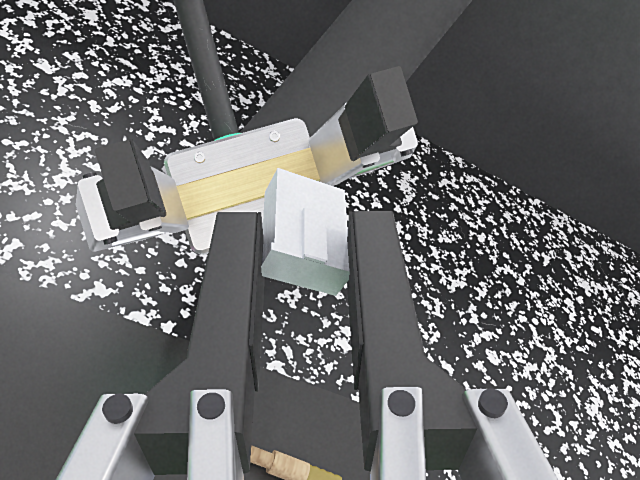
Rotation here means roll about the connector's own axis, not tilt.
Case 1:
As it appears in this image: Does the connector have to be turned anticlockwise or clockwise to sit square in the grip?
Anticlockwise
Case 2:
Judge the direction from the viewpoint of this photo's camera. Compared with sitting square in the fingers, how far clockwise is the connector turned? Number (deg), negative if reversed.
24
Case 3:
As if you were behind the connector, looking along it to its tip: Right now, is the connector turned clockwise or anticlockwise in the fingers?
Clockwise
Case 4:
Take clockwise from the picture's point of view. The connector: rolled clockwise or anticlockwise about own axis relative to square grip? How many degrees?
Clockwise, 24°
